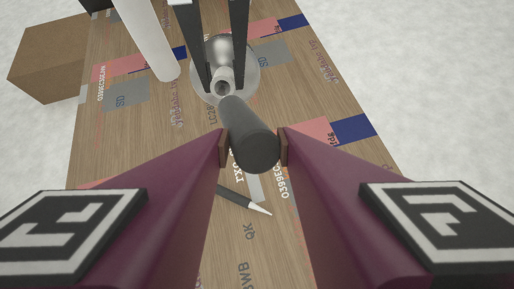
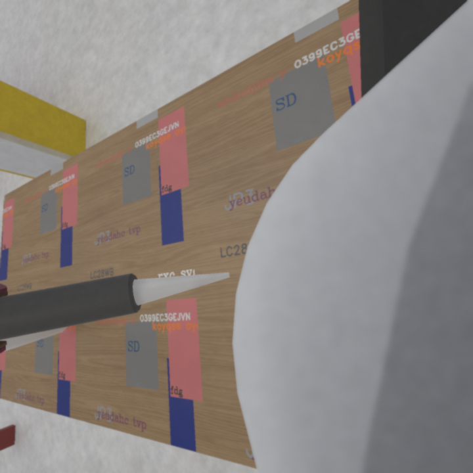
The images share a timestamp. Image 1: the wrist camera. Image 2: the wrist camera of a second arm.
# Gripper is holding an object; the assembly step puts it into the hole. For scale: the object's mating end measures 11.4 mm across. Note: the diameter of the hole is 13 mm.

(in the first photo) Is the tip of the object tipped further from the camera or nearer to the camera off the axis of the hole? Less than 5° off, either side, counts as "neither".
further

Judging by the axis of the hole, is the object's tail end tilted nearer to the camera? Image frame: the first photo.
yes

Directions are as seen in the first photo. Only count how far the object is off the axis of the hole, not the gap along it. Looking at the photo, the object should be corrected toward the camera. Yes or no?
Yes
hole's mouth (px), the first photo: (222, 88)
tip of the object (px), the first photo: (224, 97)
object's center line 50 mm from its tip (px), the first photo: (233, 111)
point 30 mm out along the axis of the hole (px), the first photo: (219, 99)
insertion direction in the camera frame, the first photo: [-0.07, -0.47, 0.88]
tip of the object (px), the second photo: (229, 274)
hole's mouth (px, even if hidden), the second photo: (247, 272)
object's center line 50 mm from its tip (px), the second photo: (116, 296)
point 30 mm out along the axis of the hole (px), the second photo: (179, 273)
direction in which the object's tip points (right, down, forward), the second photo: [0.98, -0.17, 0.12]
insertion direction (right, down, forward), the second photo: [1.00, 0.00, 0.02]
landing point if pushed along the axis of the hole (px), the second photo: (247, 274)
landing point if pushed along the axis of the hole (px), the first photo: (224, 94)

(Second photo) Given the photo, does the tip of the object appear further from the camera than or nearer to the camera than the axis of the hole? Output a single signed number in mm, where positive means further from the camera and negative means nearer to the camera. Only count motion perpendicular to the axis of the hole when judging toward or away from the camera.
5.3

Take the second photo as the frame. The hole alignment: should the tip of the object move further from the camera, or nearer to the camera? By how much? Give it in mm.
nearer, 5.3 mm

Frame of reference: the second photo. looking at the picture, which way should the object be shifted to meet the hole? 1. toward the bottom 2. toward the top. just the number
2

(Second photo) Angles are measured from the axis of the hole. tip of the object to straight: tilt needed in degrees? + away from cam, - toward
-5°

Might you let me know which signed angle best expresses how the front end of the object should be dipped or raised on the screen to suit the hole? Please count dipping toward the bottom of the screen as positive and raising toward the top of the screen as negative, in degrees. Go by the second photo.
+11°

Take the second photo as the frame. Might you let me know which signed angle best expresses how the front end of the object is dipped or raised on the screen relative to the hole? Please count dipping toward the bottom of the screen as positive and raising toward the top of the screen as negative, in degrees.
-11°
